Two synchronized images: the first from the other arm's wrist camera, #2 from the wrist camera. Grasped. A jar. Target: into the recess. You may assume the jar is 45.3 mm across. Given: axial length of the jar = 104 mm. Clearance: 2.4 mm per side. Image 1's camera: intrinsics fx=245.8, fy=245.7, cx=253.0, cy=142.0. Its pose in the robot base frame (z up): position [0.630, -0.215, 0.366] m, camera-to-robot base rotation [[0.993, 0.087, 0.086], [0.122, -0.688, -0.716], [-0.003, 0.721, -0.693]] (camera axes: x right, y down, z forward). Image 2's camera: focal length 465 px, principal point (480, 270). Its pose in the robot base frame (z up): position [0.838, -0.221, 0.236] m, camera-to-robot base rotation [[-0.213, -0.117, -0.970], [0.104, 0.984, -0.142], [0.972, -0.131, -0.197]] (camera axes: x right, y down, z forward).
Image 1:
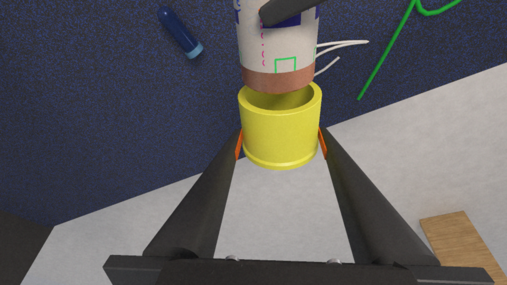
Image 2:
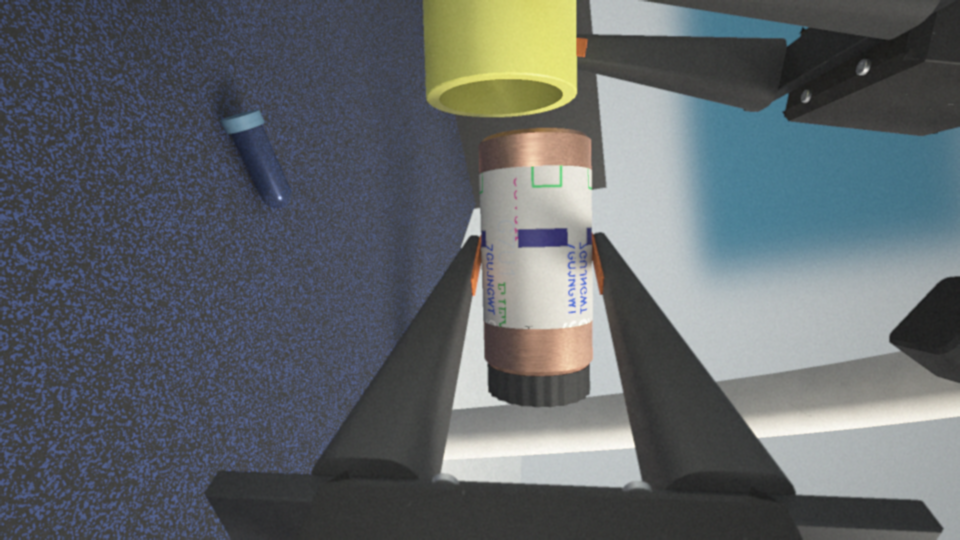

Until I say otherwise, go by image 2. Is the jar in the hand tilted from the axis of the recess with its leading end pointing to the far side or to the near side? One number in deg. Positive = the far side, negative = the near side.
0
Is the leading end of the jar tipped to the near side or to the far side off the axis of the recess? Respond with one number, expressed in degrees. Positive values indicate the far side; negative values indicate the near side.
0
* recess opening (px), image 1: (279, 92)
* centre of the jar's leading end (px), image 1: (277, 78)
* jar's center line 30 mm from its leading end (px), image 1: (276, 29)
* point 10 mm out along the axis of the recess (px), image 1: (278, 79)
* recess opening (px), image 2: (500, 99)
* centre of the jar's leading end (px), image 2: (533, 139)
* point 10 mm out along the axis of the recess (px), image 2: (501, 124)
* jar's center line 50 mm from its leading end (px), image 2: (536, 262)
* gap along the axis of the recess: 16.7 mm
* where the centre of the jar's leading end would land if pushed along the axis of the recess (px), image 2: (533, 97)
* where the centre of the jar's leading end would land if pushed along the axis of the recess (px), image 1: (278, 101)
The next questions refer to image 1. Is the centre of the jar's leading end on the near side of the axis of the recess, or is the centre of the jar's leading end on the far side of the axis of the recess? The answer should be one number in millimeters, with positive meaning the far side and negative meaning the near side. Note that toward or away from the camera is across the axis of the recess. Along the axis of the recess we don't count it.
-13.1
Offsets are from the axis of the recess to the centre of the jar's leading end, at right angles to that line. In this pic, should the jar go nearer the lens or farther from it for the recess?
Farther
